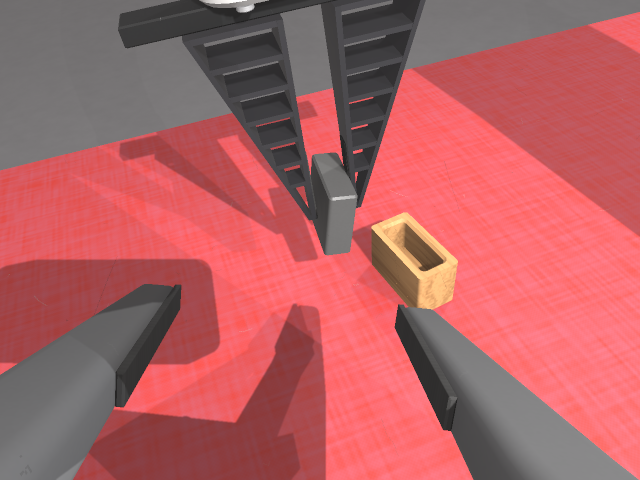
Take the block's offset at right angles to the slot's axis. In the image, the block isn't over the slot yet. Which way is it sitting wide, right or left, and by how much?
Left, 35 mm
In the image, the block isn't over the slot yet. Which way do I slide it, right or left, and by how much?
Right, 35 mm
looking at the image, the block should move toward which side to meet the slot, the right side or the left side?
the right side
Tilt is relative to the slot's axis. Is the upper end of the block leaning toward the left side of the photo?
No
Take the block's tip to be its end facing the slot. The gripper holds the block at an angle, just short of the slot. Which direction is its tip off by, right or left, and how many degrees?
Left, 7.7 degrees
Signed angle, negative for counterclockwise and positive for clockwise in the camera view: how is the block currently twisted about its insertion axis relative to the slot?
14.0°
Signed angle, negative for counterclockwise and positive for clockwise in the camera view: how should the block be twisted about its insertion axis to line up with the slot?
-14.0°
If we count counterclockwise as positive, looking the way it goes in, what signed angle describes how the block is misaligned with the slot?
-14.0°
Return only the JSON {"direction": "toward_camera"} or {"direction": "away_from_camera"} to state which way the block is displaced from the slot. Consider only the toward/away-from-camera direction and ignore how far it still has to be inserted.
{"direction": "toward_camera"}
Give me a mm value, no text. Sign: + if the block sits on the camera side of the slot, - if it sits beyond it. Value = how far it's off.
5
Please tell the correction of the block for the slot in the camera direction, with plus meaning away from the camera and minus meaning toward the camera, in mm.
+5 mm
